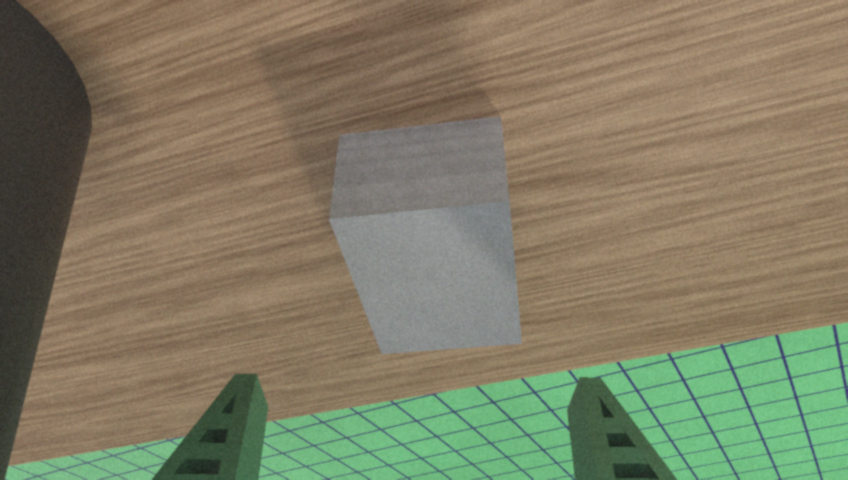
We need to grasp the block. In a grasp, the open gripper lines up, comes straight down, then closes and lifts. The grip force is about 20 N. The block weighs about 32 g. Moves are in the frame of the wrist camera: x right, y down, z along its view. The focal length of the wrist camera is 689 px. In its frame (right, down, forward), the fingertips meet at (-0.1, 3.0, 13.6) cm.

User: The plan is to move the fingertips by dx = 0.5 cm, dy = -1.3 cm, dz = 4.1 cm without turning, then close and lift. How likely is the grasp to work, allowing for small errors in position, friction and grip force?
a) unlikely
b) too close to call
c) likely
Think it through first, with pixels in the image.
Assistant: Open fingertips: (318, 303) and (555, 305)
Their height above the table: 0.5 cm
Way in: clear.
The fingers overlap it by 1.8 cm from their tips.
They meet a corner or a slope.
That's too steep for friction to hold.
Answer: a
